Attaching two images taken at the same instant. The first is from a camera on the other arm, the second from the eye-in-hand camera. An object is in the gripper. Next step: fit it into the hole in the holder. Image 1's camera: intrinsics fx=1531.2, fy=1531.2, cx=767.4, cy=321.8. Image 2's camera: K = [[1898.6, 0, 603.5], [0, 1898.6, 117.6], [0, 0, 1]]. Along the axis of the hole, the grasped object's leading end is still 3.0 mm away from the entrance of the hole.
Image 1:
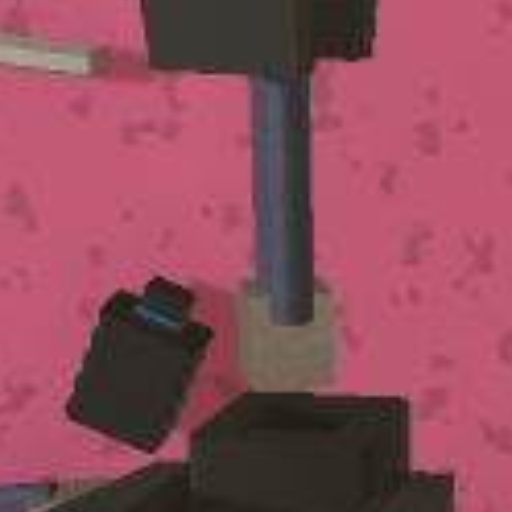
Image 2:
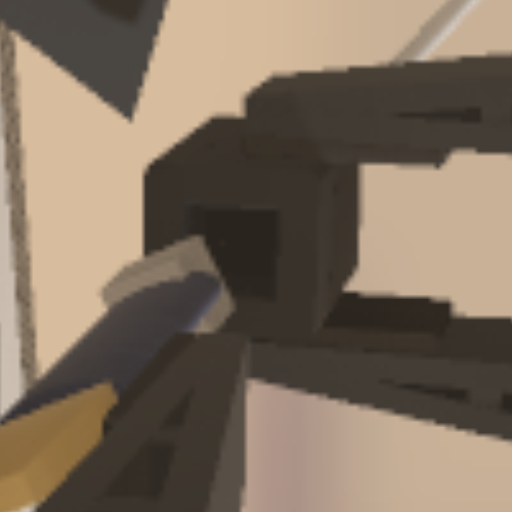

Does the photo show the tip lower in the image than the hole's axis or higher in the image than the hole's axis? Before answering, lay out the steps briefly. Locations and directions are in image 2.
Tip at (181, 284), hole at (230, 252)
Gap along the axis ≈ 3.0 mm
Pushed straight in, it lands at (188, 277)
Its miss has a component of 25.9 px down in the image
Scale that way ≈ 8.6 px/mm
Offset = 25.9 / 8.6 = 3.0 mm
=> lower
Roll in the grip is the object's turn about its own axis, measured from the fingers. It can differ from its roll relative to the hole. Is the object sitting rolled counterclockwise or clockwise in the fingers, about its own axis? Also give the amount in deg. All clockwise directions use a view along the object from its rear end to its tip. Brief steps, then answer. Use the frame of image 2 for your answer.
Across its tip, its midline runs from (164, 250) to (198, 319)
Square in the fingers, that would run from (182, 247) to (181, 322)
So it's rolled about 26° counterclockwise
=> 26° counterclockwise
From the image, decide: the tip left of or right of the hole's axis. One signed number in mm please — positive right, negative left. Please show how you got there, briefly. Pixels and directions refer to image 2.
Tip at (181, 284), hole at (230, 252)
Gap along the axis ≈ 3.0 mm
Pushed straight in, it lands at (188, 277)
Its miss has a component of 42.4 px left
Scale that way ≈ 8.79 px/mm
Offset = 42.4 / 8.79 = 4.8 mm
=> -4.8
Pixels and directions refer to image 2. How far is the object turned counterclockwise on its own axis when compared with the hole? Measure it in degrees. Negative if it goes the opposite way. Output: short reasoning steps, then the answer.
Across its tip, its midline runs from (164, 250) to (198, 319)
Matched to the hole, that would run from (182, 247) to (181, 322)
So it's rolled about 26° counterclockwise
=> 26
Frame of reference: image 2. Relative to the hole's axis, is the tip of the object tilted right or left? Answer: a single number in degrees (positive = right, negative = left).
-1
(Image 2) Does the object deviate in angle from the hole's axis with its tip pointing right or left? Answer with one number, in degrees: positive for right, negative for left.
-1
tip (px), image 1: (287, 379)
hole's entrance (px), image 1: (304, 417)
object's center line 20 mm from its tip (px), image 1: (282, 206)
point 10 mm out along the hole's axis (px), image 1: (302, 330)
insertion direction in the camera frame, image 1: [-0.05, 0.97, 0.22]
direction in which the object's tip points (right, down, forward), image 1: [-0.05, 0.97, 0.24]
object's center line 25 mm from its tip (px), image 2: (117, 355)
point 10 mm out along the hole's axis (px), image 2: (207, 276)
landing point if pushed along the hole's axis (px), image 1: (288, 404)
